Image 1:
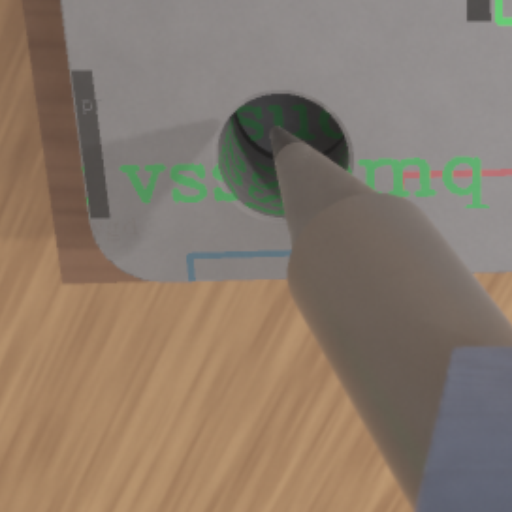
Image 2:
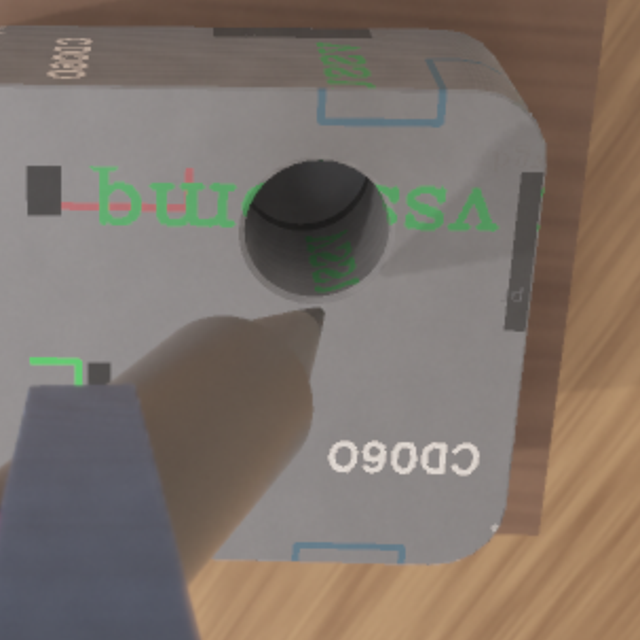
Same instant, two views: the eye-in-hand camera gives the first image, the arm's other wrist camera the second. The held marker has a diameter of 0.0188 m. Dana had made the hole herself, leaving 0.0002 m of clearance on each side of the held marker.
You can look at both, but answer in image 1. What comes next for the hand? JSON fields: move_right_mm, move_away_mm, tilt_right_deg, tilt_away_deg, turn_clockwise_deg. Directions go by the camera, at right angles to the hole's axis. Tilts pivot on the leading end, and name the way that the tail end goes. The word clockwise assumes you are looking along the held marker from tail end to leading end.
{"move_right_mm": 1.7, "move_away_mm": 7.1, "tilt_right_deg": -20, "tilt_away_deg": -3, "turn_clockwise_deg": 0}
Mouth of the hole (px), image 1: [282, 158]
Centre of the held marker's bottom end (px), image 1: [276, 132]
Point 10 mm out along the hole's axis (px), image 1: [278, 181]
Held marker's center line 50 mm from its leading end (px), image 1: [396, 312]
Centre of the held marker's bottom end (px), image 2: [317, 313]
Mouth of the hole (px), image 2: [317, 231]
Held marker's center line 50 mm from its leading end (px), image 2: [195, 432]
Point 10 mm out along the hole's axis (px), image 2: [322, 259]
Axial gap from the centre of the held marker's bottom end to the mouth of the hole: 10.5 mm
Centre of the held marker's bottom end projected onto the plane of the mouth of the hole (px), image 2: [312, 282]
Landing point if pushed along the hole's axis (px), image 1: [281, 110]

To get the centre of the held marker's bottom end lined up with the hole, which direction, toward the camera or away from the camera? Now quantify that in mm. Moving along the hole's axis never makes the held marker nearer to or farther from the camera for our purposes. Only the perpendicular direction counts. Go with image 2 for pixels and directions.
Toward, 7.1 mm
